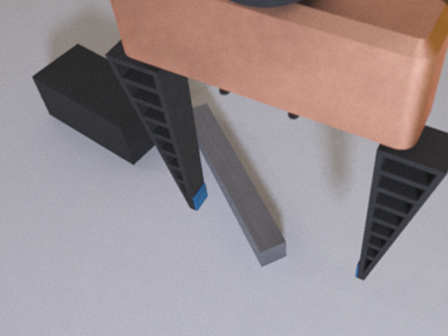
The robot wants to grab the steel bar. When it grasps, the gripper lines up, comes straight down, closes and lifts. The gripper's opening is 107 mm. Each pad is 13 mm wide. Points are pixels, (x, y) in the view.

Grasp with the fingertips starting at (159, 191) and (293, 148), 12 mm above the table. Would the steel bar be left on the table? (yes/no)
no
